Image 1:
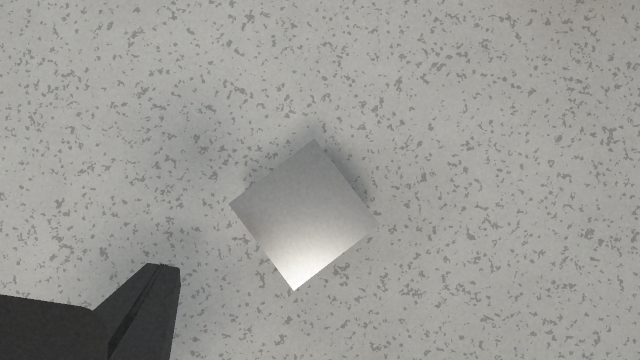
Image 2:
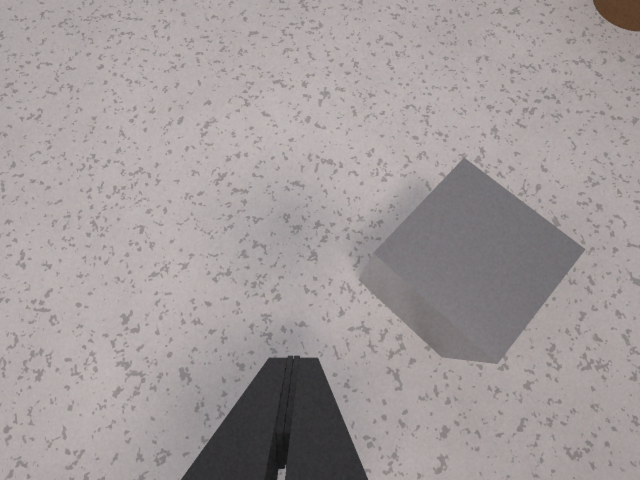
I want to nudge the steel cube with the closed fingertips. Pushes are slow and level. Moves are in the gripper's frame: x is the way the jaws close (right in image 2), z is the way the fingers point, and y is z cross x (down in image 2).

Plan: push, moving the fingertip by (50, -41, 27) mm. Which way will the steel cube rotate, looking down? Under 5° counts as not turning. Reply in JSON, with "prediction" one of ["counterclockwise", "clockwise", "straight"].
{"prediction": "clockwise"}

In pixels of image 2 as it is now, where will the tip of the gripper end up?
(425, 238)

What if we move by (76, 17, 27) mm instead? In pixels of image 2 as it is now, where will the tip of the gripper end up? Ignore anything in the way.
(474, 362)

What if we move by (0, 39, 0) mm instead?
(296, 457)
